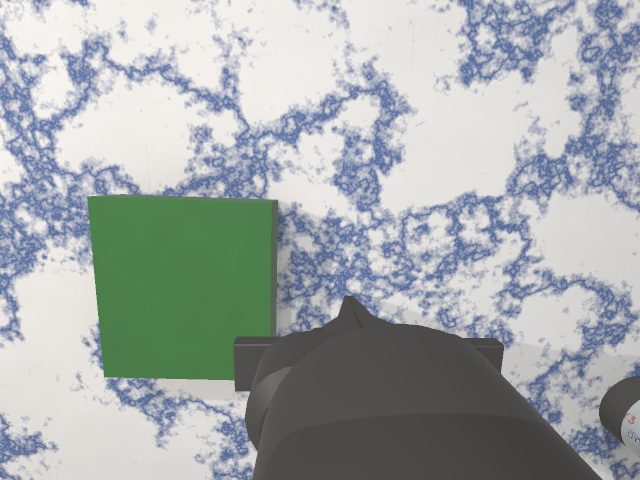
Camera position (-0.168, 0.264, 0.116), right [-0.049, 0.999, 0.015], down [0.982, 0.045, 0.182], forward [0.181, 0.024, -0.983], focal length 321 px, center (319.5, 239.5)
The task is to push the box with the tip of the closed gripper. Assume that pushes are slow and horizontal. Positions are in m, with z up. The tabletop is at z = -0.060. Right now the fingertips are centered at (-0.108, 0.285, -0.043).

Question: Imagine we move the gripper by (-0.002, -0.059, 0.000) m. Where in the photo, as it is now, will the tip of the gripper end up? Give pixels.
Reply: (235, 290)

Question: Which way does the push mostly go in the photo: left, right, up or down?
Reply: left

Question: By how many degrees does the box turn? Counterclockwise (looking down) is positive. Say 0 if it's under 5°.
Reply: 0
